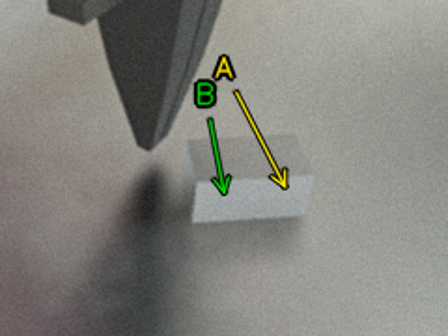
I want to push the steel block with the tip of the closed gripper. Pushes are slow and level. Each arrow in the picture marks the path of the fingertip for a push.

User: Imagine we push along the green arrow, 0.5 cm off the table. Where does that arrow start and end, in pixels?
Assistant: From (210, 119) to (224, 192)

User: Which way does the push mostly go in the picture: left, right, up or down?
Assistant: down

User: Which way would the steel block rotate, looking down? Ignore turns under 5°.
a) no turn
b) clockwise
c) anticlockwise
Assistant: c
